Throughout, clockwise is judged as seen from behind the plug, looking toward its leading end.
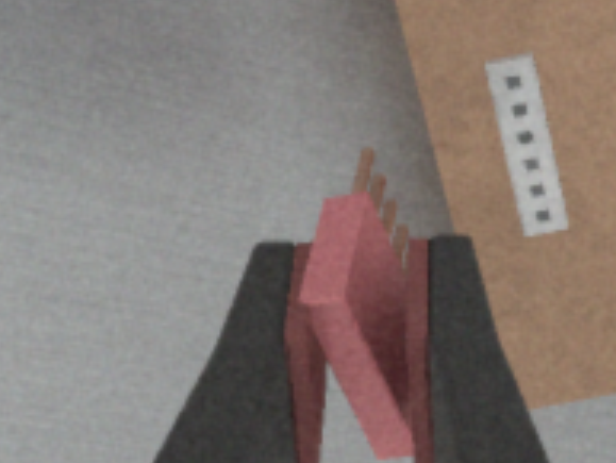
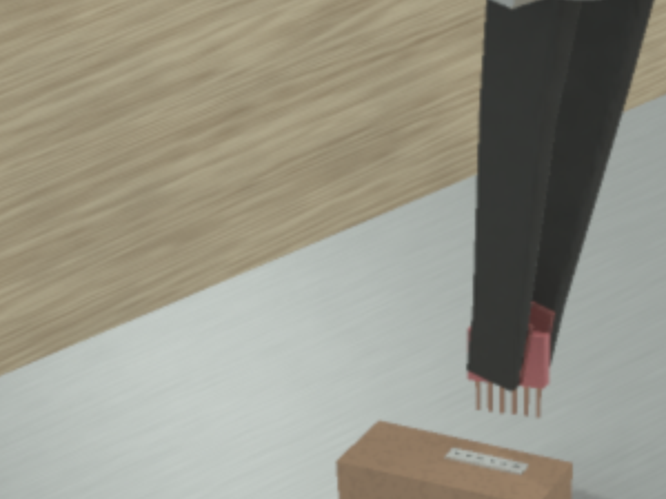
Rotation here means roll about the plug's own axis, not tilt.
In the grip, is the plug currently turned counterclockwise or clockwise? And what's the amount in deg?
Counterclockwise, 16 deg
